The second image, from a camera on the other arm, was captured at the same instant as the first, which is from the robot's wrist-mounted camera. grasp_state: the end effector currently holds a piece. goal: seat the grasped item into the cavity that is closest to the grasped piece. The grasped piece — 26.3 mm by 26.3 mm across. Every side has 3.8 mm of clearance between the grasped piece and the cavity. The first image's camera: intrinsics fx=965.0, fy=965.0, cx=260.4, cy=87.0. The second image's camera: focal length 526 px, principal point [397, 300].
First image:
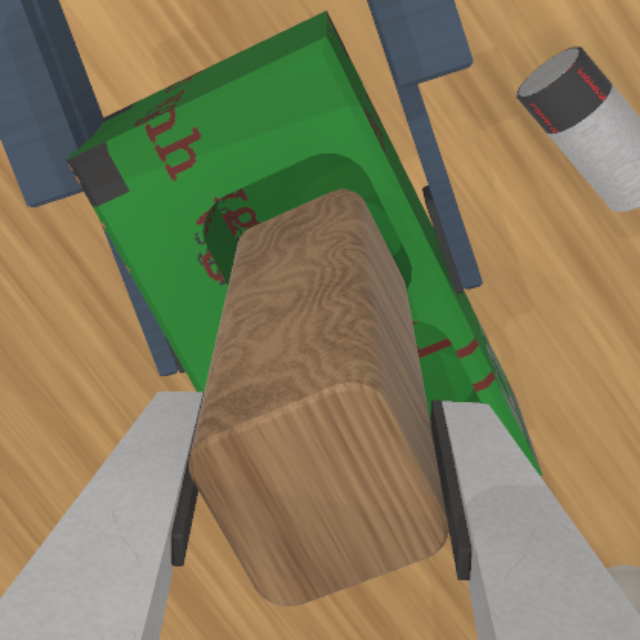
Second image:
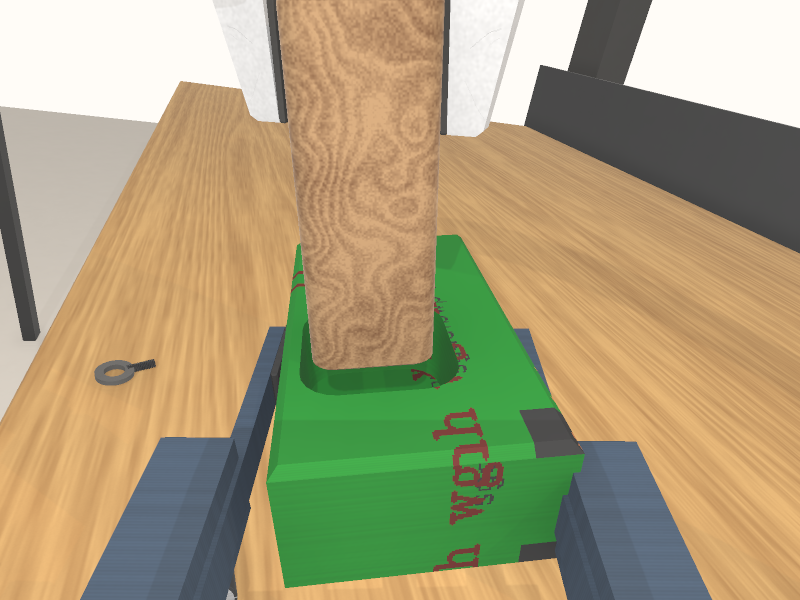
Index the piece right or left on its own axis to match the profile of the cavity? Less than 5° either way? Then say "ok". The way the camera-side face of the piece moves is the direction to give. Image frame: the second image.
ok

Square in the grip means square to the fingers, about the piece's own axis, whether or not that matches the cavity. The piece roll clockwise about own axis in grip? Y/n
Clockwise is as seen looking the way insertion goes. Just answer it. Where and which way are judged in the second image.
No
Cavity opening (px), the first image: [307, 252]
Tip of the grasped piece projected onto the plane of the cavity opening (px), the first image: [321, 266]

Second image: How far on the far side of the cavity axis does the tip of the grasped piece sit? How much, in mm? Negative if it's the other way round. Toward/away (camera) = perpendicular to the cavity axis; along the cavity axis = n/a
4

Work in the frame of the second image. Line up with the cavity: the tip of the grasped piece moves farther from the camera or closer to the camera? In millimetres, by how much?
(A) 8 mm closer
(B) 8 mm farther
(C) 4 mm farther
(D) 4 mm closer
D
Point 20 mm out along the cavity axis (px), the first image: [305, 300]
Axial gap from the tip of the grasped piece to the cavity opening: 0 mm
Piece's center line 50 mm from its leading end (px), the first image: [319, 416]
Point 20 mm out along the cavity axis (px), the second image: [374, 264]
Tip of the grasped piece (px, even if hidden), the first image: [321, 267]
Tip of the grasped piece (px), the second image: [370, 335]
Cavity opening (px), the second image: [376, 344]
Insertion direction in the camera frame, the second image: [0.00, 0.87, 0.49]
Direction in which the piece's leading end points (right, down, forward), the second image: [0.00, 0.87, 0.49]
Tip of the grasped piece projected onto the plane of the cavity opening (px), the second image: [370, 335]
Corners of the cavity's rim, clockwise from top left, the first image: [188, 212], [349, 138], [426, 292], [267, 358]
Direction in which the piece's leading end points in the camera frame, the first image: [0.07, -0.24, 0.97]
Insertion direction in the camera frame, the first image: [0.07, -0.24, 0.97]

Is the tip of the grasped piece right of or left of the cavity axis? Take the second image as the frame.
Left

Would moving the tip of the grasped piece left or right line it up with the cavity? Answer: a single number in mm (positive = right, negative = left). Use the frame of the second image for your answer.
1
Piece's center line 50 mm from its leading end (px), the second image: [362, 110]
